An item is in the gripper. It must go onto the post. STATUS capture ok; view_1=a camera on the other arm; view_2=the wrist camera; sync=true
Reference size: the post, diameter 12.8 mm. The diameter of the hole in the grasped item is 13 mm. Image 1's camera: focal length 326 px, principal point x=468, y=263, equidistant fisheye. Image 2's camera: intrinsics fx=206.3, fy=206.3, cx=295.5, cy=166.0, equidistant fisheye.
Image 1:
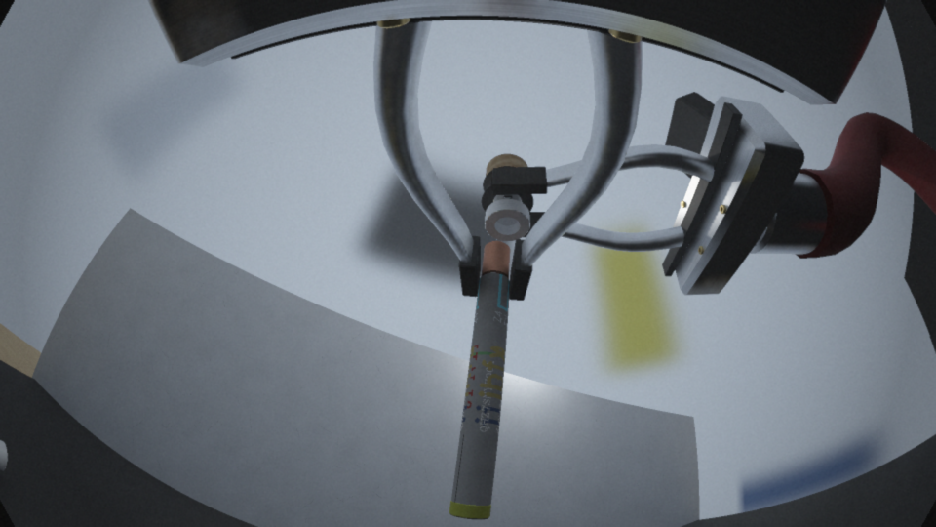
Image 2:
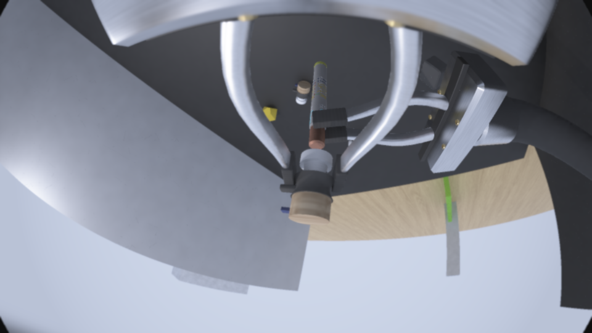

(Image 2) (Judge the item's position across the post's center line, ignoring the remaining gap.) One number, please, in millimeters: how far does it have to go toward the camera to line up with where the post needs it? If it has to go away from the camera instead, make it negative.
-4 mm
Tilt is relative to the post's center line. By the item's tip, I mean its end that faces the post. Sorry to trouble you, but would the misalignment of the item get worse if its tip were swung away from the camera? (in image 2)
No
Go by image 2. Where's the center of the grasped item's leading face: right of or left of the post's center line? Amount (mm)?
1 mm right
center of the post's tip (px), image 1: x=497, y=247
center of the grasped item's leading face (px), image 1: x=507, y=226
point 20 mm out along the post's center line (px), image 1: x=499, y=217
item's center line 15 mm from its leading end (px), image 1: x=507, y=206
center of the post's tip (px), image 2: x=316, y=146
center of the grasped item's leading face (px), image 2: x=316, y=157
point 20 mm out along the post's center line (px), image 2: x=315, y=168
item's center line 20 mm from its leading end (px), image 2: x=313, y=181
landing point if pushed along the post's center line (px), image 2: x=317, y=143
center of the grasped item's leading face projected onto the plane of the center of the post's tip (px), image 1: x=506, y=246
